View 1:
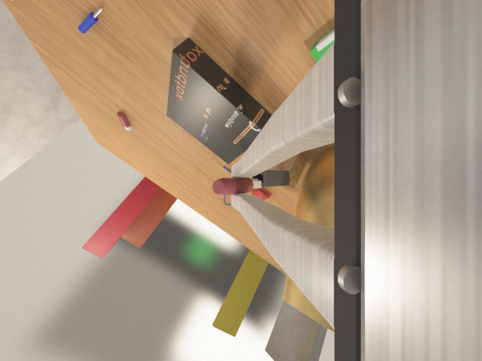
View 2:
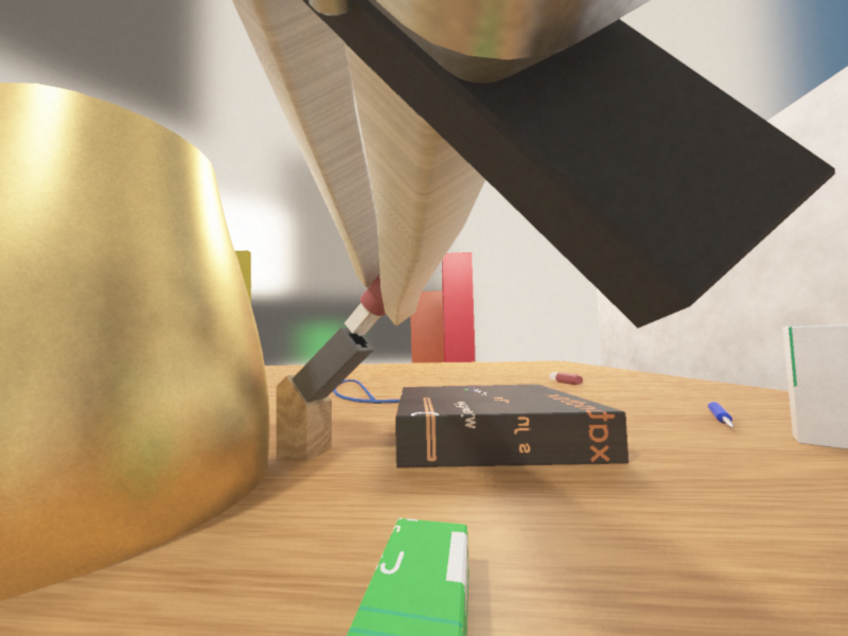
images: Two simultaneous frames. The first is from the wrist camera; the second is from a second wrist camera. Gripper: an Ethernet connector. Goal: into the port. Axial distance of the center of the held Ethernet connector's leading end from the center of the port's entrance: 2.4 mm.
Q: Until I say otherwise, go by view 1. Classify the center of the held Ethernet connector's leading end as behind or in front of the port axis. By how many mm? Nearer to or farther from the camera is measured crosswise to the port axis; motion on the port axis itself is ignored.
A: 0 mm
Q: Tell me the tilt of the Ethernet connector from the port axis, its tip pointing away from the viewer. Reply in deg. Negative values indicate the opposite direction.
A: 8
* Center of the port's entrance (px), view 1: x=257, y=178
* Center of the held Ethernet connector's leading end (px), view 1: x=256, y=184
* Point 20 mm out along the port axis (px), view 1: x=242, y=178
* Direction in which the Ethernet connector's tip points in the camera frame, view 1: [0.67, -0.05, 0.74]
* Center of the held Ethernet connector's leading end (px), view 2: x=355, y=327
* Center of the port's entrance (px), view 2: x=358, y=338
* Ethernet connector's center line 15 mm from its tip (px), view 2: x=372, y=306
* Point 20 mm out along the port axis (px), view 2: x=385, y=311
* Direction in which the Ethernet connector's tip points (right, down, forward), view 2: [-0.64, 0.68, 0.36]
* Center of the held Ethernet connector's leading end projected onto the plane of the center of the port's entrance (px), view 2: x=352, y=330
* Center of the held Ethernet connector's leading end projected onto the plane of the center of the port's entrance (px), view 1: x=257, y=184
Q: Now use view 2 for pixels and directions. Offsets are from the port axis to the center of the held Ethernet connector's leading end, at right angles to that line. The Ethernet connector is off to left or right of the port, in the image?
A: Left
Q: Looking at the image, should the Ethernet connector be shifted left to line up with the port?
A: No
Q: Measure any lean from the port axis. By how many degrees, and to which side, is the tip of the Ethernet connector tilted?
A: 3° to the right
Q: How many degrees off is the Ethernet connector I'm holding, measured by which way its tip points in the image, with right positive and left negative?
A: 3°
